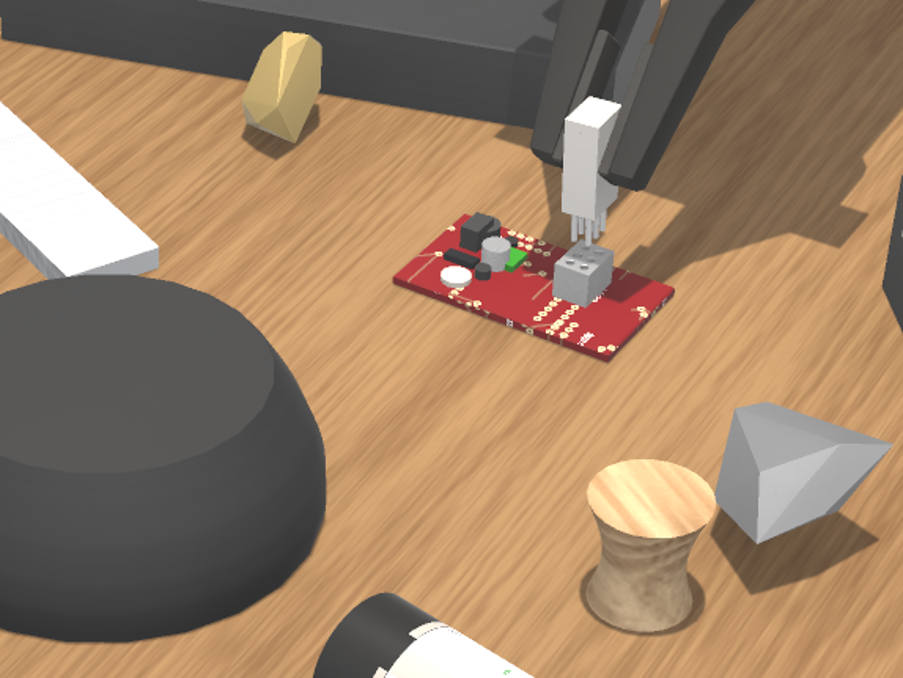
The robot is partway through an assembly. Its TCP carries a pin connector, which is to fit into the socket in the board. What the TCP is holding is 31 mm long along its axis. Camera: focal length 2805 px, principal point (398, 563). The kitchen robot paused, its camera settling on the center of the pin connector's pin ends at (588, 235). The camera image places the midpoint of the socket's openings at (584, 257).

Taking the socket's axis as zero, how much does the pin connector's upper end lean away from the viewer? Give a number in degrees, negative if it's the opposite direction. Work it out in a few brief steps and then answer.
If it were straight, the pin connector would be seen about 58° from end-on
It's seen about 59° from end-on
Its upper end leans 59 - 58 = 1° away from the viewer, so its bottom points toward the viewer
So: 1

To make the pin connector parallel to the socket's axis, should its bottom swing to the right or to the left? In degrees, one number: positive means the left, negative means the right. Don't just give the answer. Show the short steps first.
Bottom at (588, 235)
30 mm back along its center line: (593, 113)
If it were straight, that would be at (599, 115)
The difference has a component of 6.2 px to the left
At about 4.69 px/mm, that's 6.2 / 4.69 = 1.3 mm
Its upper end leans asin(1.3 / 30) = 2° that way, so its bottom points to the right
So: 2

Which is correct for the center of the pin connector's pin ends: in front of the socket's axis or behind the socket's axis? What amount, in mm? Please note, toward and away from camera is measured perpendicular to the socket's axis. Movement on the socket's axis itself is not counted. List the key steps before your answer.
Bottom at (588, 235), socket at (584, 257)
Gap along the axis ≈ 3.8 mm
Pushed straight in, it lands at (586, 249)
Its miss has a component of 8.0 px away from the viewer
Scale that way ≈ 2.45 px/mm
Offset = 8.0 / 2.45 = 3.3 mm
So: 3.3 mm behind
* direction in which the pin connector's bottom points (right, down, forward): [0.00, 0.79, 0.61]
